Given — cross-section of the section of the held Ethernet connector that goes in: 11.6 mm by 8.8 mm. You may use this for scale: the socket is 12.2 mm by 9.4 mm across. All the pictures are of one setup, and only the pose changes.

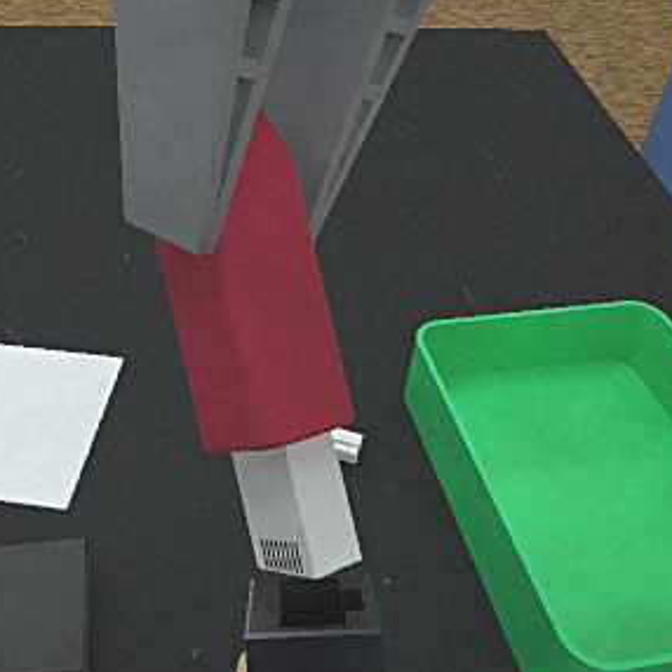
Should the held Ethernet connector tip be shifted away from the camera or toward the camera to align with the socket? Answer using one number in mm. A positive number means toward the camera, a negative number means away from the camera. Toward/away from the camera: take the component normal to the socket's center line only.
2
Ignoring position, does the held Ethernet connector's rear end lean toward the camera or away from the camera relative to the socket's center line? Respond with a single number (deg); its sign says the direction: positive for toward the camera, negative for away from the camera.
-7

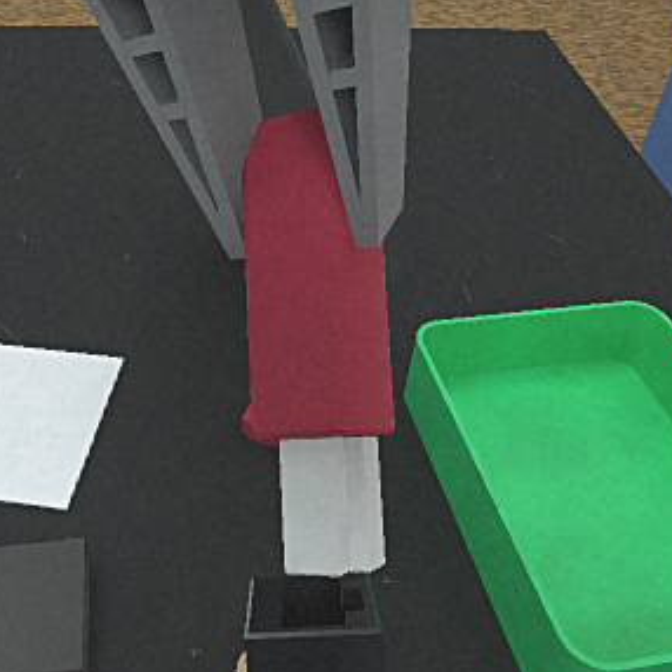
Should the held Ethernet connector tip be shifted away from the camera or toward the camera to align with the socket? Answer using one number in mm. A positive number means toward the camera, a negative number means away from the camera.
2
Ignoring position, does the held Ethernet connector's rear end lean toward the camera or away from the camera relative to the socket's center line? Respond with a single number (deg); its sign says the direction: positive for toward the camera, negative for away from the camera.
-13

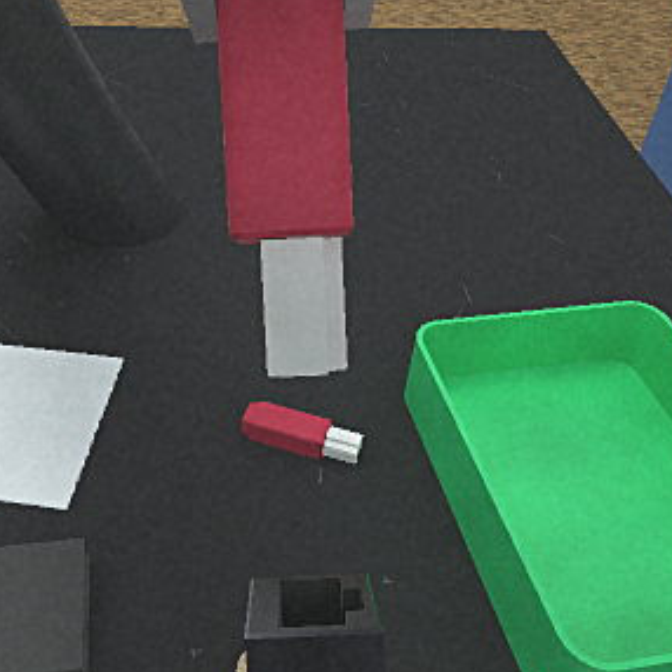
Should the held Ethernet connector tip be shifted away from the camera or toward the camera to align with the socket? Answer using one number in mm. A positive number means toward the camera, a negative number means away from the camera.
3
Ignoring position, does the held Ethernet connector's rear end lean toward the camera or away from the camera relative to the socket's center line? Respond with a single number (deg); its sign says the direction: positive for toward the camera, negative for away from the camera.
-1

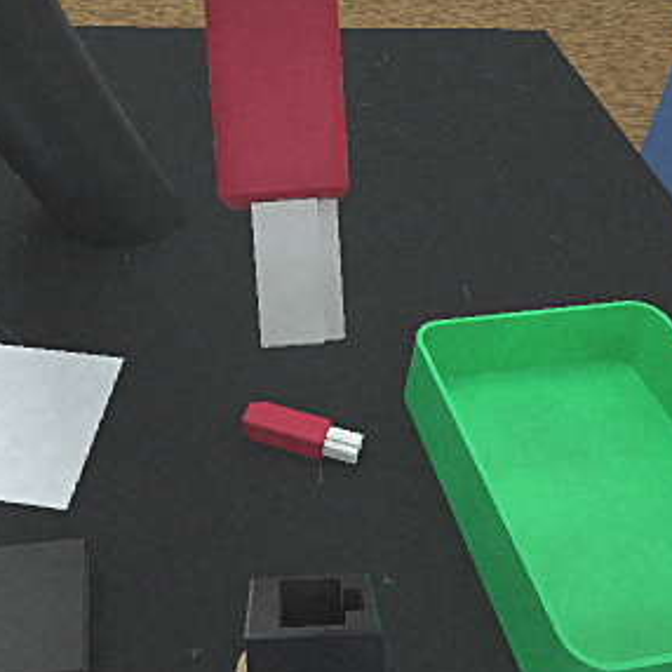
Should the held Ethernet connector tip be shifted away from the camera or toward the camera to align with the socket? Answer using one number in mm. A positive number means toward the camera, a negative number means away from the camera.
0
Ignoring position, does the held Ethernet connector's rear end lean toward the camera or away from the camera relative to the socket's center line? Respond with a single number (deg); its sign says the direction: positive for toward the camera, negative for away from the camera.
0

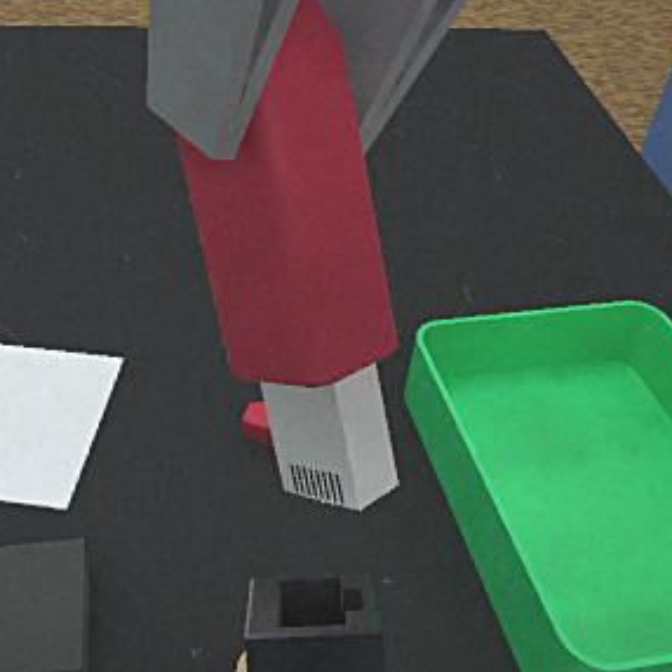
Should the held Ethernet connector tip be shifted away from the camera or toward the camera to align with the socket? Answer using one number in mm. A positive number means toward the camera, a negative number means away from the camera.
1
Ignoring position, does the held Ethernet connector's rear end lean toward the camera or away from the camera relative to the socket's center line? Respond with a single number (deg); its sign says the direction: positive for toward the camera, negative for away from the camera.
8

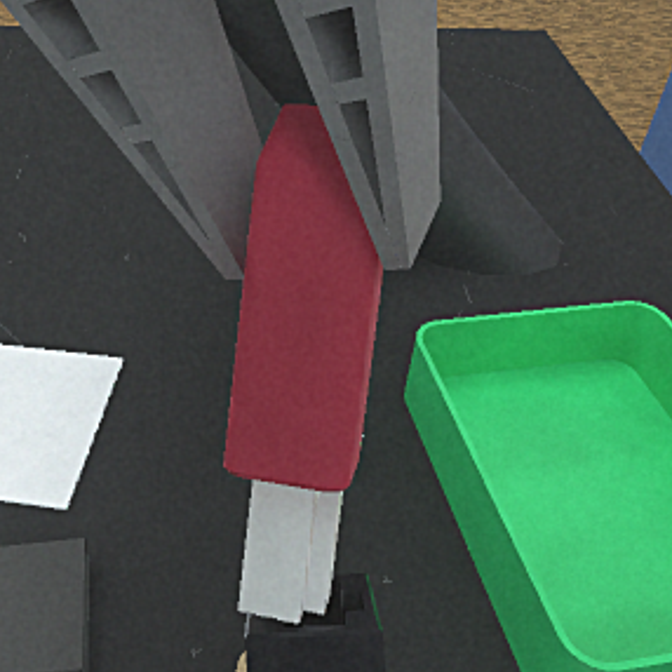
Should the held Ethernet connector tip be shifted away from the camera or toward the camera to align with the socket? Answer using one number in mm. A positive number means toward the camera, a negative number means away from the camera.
-1
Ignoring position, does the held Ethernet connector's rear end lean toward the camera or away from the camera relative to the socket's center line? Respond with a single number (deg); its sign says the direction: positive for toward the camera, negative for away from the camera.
1

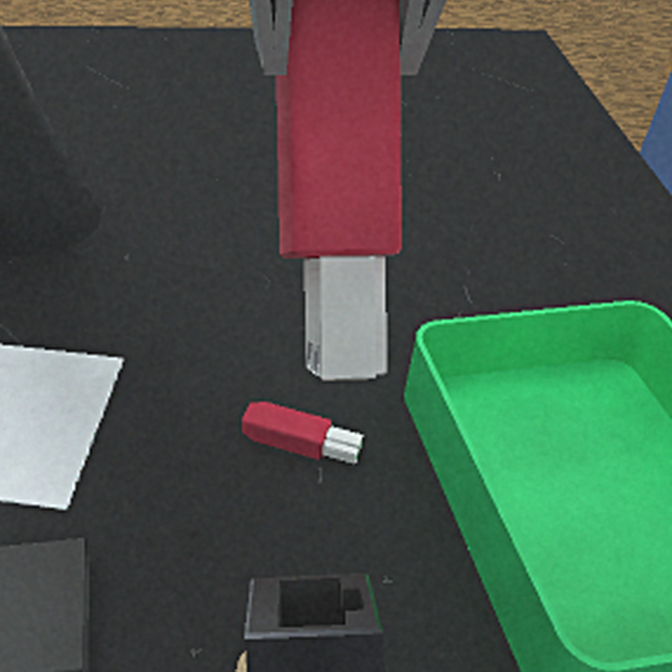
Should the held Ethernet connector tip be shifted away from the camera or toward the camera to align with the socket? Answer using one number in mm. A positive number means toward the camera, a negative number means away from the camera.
14
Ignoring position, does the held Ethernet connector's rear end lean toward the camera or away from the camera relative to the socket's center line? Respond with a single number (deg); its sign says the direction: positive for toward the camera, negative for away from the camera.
-1

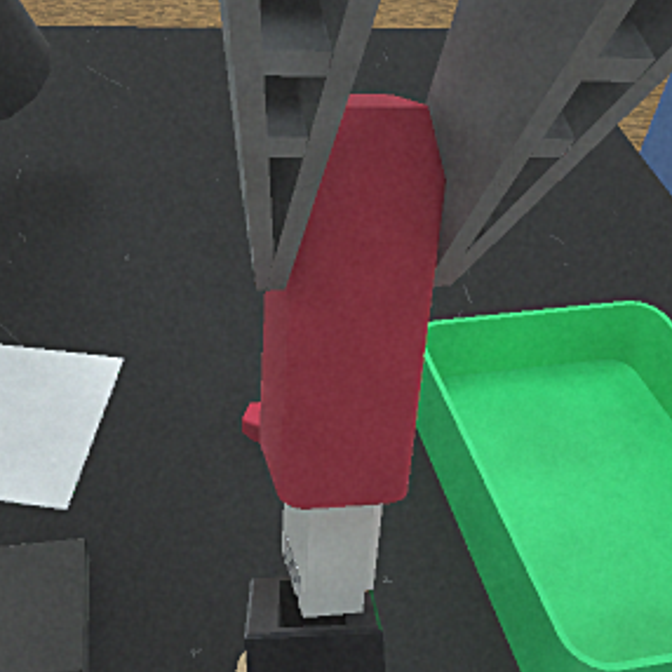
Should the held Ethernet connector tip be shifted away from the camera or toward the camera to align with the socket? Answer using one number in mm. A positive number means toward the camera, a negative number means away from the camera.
1
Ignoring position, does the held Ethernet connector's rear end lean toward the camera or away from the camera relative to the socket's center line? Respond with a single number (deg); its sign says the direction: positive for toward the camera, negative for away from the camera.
17
